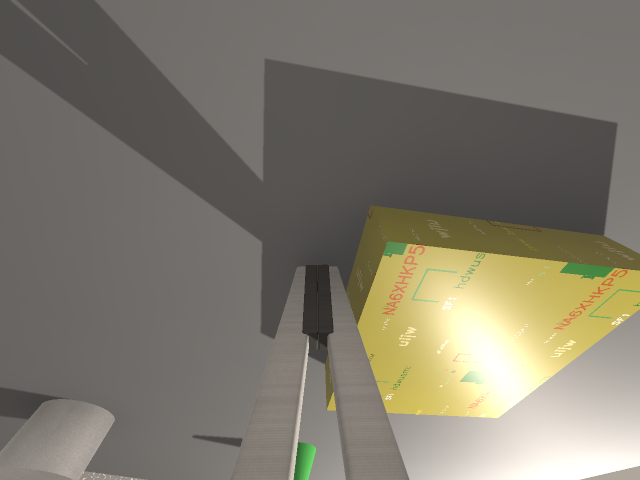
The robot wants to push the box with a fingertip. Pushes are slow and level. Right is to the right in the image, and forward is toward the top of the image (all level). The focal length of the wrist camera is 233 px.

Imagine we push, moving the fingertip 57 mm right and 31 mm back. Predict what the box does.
It slides along with almost no turn.

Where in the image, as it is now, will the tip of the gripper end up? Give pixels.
[411, 311]

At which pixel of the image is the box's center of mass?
[447, 334]

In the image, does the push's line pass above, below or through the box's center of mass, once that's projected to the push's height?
Through it
